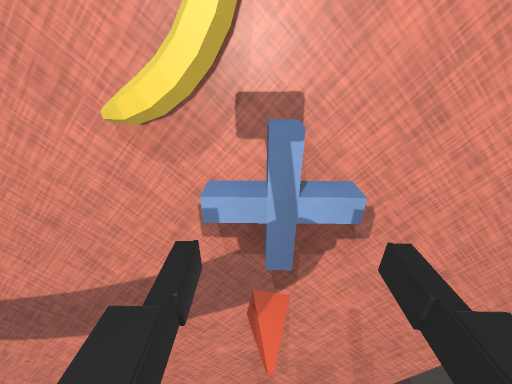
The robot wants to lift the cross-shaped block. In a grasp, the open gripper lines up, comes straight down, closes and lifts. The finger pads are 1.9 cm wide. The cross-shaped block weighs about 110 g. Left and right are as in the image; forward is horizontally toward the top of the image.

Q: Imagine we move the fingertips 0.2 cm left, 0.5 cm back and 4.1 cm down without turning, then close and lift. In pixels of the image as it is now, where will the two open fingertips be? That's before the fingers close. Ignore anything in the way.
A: (213, 217) and (348, 218)

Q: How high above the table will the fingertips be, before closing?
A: 3.3 cm

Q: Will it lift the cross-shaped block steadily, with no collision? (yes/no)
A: no

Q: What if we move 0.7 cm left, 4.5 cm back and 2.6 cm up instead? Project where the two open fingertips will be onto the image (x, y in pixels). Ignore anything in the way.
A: (184, 359) and (368, 362)

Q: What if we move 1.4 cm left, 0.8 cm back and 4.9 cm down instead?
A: (198, 213) and (325, 215)

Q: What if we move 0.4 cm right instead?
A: (207, 254) and (389, 256)

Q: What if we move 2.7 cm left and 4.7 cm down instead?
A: (178, 206) and (310, 207)
